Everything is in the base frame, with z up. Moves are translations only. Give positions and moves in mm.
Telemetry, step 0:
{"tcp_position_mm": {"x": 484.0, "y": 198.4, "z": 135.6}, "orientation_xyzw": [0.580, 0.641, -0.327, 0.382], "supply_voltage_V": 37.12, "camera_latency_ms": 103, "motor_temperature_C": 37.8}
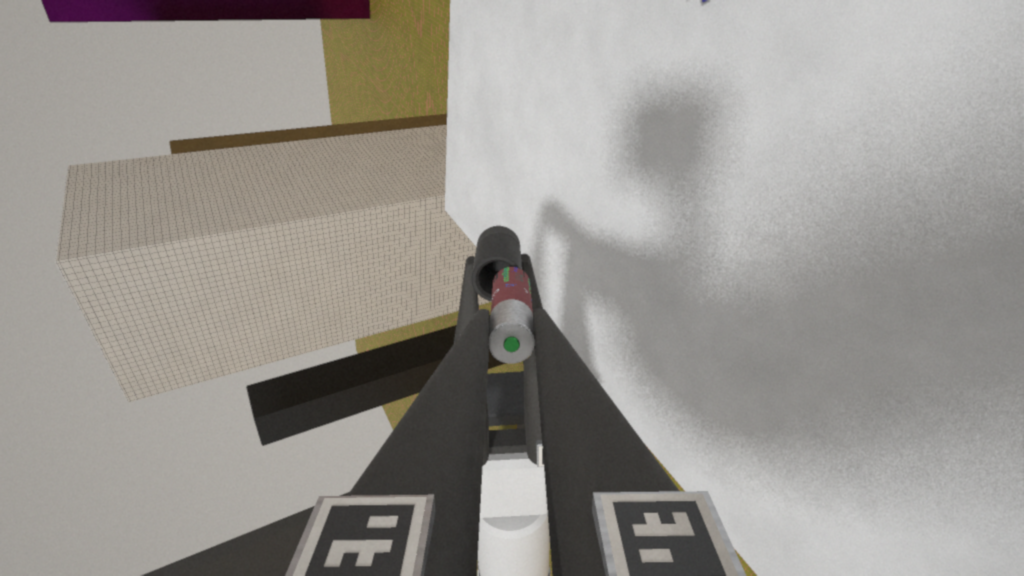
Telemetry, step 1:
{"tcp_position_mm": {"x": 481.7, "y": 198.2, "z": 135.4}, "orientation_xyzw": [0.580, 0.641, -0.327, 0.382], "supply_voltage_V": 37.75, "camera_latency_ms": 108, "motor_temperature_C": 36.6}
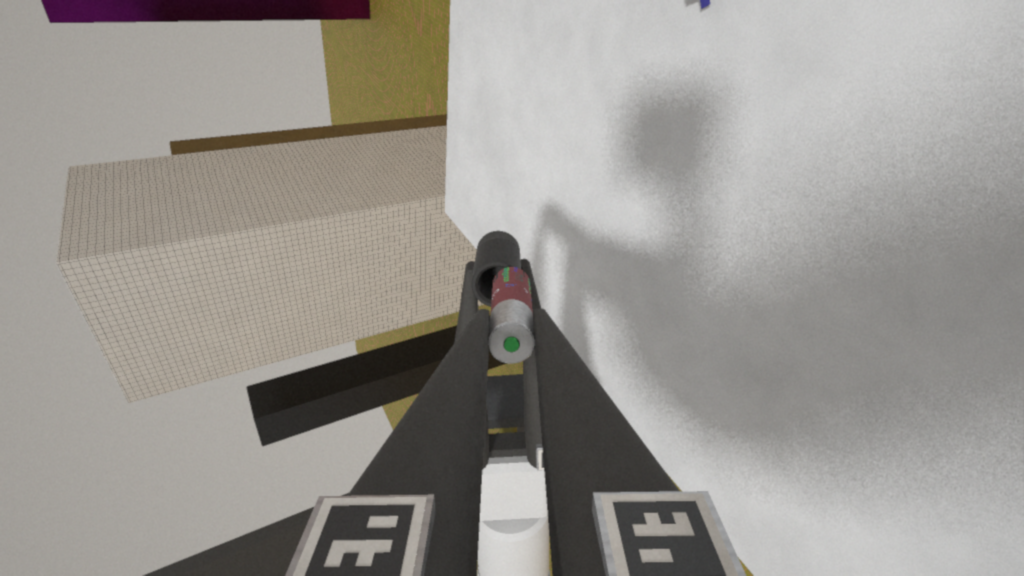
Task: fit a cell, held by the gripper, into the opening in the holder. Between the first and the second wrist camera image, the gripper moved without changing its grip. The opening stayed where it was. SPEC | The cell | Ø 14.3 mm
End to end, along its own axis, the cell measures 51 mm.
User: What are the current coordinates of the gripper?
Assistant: {"x": 481.7, "y": 198.2, "z": 135.4}

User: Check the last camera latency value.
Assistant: 108 ms
